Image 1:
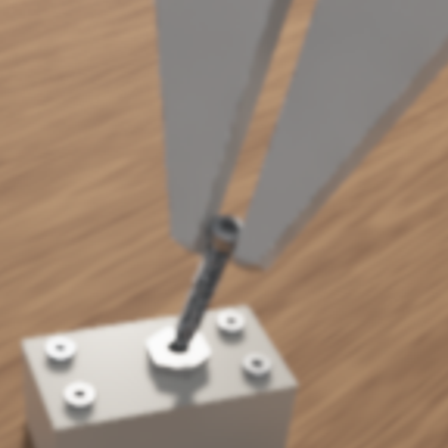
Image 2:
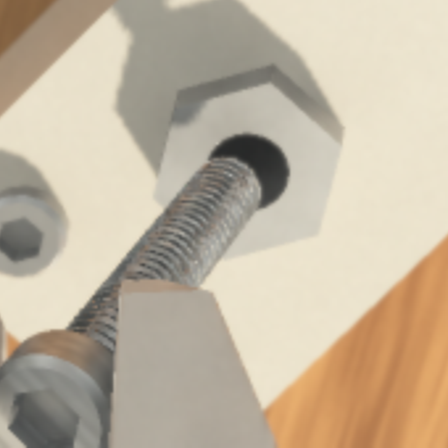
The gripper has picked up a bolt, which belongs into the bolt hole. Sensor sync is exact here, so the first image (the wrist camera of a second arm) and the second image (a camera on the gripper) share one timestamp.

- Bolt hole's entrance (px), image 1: (178, 347)
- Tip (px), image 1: (183, 337)
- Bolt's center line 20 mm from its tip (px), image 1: (220, 249)
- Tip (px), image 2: (227, 189)
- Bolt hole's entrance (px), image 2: (247, 172)
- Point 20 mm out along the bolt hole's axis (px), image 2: (215, 350)
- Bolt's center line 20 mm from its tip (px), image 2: (86, 368)
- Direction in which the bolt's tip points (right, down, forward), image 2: [0.19, -0.22, 0.96]
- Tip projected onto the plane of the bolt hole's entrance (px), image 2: (231, 168)
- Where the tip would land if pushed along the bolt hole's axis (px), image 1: (182, 349)
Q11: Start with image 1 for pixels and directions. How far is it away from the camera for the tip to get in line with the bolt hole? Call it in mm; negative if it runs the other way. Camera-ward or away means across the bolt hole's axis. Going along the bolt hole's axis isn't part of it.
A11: 0.6
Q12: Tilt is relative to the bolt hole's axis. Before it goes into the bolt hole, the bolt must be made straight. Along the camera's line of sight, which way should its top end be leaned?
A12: Away from the camera
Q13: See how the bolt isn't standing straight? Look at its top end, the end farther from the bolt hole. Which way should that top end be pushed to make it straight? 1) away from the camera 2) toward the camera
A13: 1
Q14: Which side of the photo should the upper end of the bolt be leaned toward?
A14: The left.
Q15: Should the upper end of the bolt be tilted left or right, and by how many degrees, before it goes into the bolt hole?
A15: Left, 13.0 degrees
